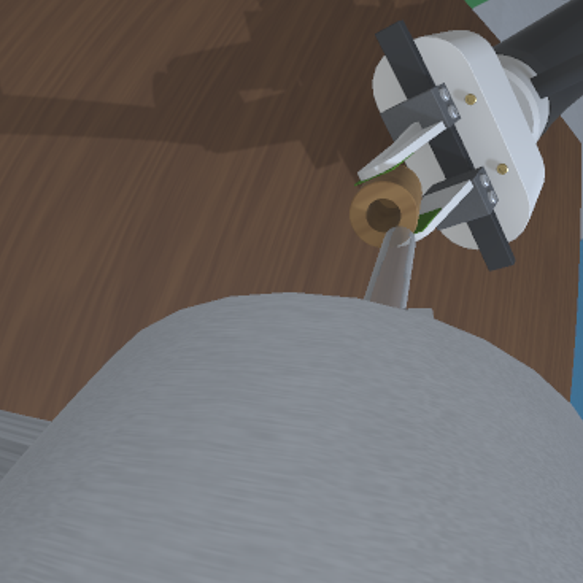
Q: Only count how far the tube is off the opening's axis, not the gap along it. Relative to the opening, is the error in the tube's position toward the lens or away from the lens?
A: Away from the lens
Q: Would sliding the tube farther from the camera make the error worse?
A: Yes
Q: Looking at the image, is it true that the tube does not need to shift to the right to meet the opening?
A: Yes
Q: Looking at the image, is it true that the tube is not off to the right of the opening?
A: No
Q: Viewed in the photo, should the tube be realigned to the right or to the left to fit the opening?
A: Left
